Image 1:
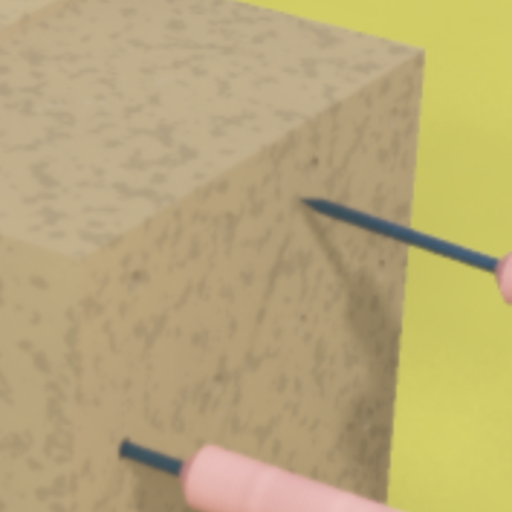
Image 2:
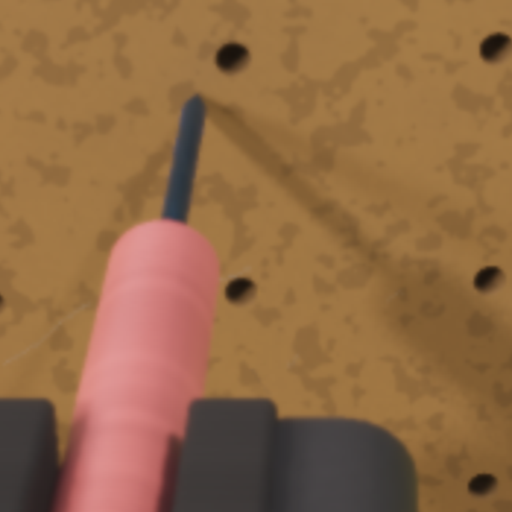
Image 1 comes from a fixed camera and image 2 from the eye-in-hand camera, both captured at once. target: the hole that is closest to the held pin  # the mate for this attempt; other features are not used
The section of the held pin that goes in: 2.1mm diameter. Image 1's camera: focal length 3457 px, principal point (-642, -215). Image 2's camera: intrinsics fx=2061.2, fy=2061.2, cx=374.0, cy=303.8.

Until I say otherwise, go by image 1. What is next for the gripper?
Tilt the held pin's rear end 2° toward the top of the picture and 5° away from the viewer, pivoting on its tip. Shift the held pin 4 mm toward the top of the picture and 2 mm away from the viewer. Then push it straight in.
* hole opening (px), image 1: (312, 169)
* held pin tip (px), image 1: (300, 198)
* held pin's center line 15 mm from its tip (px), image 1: (401, 233)
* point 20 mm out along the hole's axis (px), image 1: (456, 210)
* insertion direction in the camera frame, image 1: [-0.74, -0.19, 0.65]
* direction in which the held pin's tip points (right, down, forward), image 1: [-0.67, -0.21, 0.71]
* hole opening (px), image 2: (233, 59)
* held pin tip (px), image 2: (197, 95)
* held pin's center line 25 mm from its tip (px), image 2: (172, 229)
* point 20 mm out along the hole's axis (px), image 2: (242, 159)
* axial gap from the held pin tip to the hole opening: 0 mm
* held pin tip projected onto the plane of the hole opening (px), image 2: (197, 94)
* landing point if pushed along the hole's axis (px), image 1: (299, 198)
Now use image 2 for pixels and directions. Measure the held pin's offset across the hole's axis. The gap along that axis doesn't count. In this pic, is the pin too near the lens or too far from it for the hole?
Too far
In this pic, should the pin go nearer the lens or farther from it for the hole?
Nearer
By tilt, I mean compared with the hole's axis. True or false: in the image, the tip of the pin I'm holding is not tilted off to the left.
True
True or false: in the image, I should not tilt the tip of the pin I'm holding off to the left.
False
